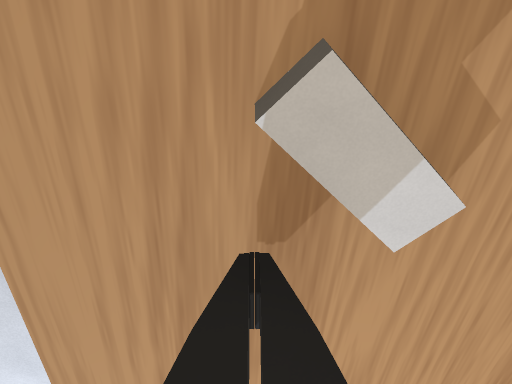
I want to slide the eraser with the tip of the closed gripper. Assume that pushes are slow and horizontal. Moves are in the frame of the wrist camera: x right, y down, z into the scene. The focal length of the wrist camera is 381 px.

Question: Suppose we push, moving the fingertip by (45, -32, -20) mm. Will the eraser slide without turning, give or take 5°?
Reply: No.

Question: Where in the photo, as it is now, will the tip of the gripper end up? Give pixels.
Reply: (421, 167)

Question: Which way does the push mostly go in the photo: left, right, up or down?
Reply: right

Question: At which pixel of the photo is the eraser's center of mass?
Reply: (362, 156)

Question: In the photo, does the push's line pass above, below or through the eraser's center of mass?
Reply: Below it

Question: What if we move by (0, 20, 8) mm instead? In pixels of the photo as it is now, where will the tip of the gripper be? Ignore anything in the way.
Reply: (254, 323)

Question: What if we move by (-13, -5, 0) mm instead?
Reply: (214, 253)
